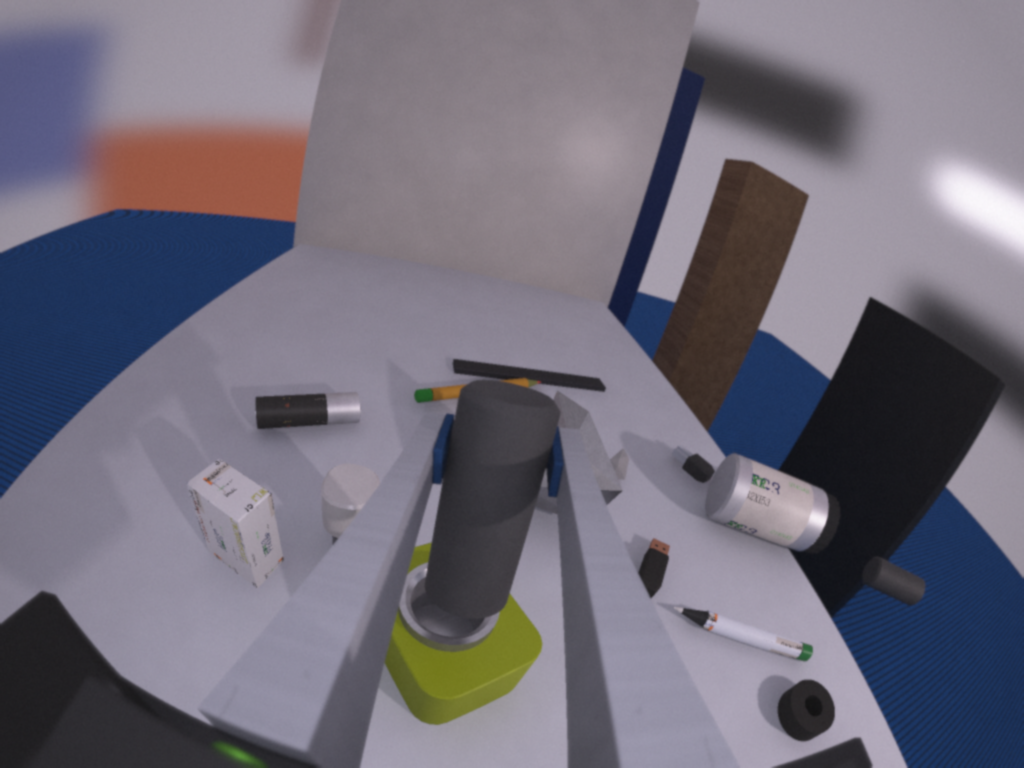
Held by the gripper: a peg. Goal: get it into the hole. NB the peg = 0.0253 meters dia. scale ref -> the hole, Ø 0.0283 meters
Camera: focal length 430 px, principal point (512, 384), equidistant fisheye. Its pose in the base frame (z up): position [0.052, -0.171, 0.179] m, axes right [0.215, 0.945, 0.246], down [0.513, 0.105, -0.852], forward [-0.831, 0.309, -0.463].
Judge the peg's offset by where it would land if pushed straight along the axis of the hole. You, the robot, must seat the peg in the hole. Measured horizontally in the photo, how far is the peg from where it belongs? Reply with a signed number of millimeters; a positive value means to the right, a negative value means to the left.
+4.3 mm
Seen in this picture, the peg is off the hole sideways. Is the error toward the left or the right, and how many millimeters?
Toward the right, 4.3 mm
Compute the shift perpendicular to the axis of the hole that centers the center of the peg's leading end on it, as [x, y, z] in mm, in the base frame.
[-12.8, 0.5, 0.0]
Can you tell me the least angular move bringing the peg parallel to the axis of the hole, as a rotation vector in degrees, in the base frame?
[3, 16, 0]
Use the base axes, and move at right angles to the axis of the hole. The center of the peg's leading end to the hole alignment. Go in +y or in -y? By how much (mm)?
+y, 0.5 mm
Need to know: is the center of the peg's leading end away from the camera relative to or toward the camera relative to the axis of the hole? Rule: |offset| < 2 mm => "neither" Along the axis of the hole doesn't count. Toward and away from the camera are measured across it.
toward
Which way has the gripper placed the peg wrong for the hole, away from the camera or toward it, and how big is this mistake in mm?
Toward the camera, 12.0 mm.
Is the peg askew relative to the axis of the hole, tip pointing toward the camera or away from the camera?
toward
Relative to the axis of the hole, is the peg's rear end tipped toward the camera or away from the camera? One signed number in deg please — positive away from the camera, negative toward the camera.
15.5
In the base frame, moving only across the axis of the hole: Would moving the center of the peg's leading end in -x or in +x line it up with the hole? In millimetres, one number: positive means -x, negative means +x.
12.8
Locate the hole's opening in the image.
(449, 600)
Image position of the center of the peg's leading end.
(465, 594)
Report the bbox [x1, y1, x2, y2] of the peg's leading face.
[430, 572, 499, 618]
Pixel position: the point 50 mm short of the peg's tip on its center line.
(500, 445)
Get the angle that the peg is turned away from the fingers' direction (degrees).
100.0 degrees
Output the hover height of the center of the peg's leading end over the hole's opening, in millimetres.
25.0 mm
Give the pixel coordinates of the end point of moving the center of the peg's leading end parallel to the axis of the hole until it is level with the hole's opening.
(453, 630)
